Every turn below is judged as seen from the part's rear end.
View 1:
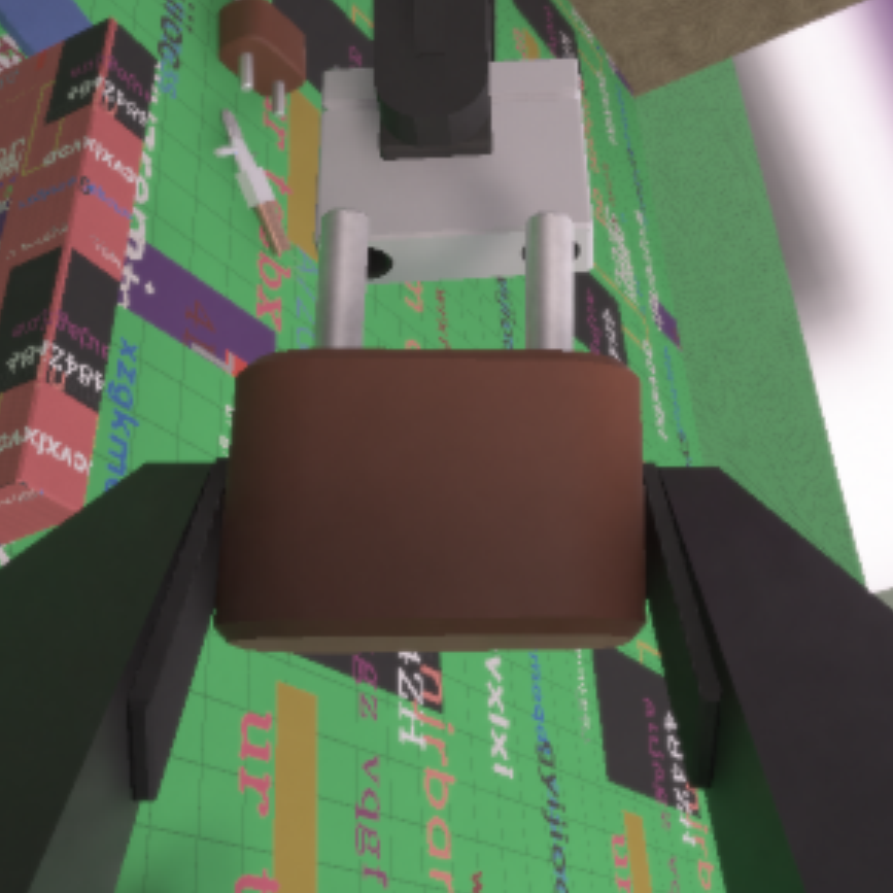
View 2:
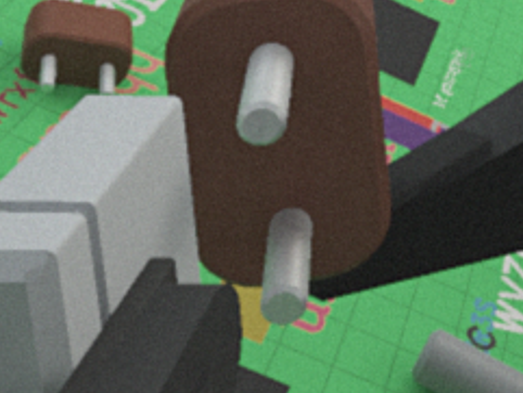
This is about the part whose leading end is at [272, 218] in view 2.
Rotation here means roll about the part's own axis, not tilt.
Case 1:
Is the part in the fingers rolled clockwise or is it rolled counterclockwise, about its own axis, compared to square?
counterclockwise
